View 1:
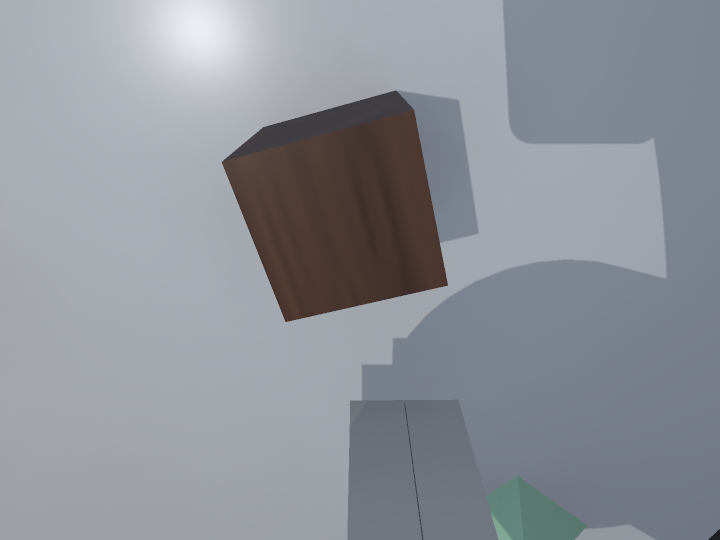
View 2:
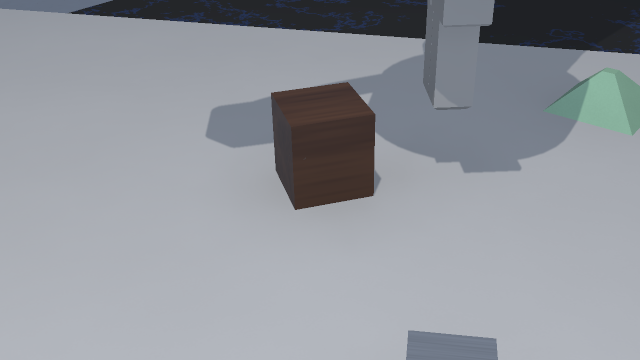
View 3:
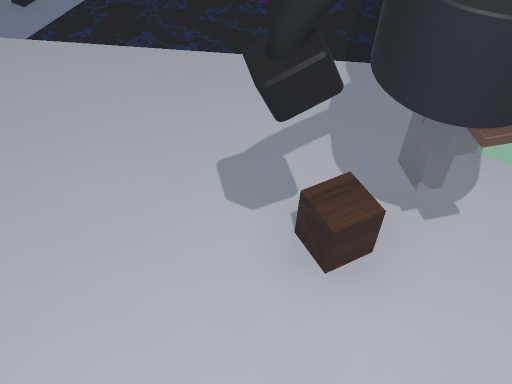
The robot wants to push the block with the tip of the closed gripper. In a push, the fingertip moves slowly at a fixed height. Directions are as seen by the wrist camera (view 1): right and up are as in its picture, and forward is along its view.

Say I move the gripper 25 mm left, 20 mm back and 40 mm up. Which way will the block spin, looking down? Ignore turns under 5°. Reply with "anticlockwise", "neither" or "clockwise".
clockwise

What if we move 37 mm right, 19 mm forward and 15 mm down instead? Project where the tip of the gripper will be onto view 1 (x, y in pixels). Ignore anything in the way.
(528, 447)

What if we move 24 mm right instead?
(500, 417)

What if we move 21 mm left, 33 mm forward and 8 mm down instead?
(326, 407)
